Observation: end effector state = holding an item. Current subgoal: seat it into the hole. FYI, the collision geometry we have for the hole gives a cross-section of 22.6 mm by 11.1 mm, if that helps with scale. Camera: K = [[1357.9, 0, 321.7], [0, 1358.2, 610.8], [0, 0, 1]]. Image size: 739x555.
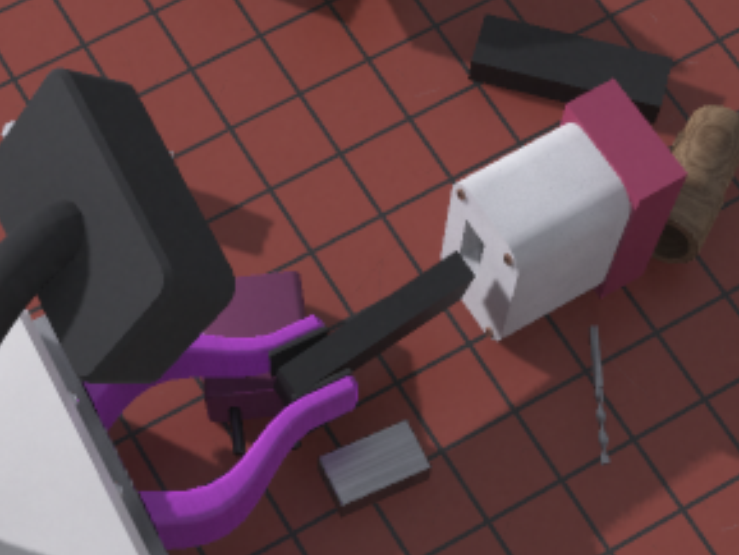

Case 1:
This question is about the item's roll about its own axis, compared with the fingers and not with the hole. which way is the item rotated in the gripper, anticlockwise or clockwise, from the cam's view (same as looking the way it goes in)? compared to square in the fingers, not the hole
clockwise

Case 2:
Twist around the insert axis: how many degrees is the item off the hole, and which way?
11°, clockwise

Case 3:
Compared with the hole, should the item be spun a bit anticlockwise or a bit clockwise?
anticlockwise

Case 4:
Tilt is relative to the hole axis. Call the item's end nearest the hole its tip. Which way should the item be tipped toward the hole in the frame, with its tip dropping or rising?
dropping

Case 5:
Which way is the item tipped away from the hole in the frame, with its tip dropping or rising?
rising

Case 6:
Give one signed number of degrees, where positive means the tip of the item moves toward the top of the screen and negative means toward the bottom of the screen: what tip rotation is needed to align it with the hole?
-5

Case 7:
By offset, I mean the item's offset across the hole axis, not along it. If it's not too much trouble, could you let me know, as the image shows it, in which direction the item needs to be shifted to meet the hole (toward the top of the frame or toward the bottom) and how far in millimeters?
Toward the top of the frame, 5 mm

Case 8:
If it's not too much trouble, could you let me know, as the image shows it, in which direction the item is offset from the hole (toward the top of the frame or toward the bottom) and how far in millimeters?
Toward the bottom of the frame, 5 mm
